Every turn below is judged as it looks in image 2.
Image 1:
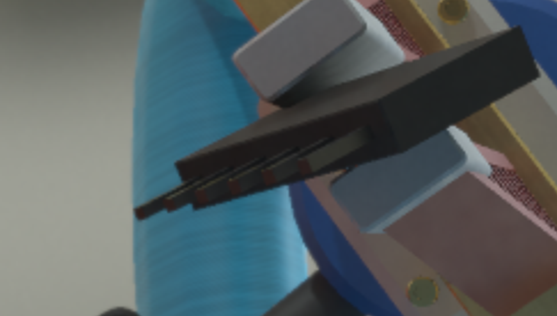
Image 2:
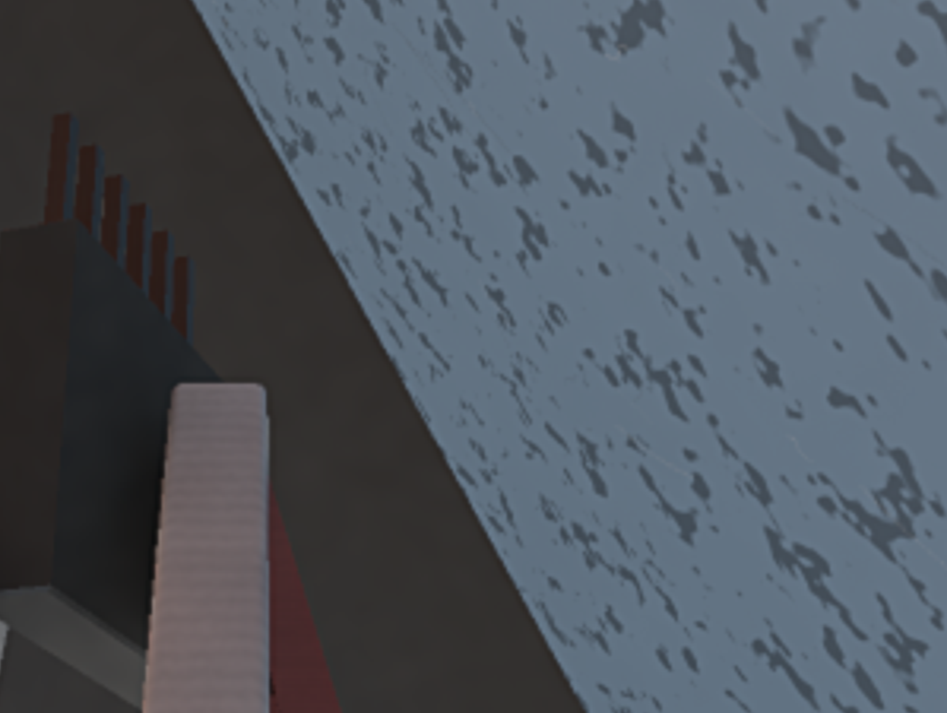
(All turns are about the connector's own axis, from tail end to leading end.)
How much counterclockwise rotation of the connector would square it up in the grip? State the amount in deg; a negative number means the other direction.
-19

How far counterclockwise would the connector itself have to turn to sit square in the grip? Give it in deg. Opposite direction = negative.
-19
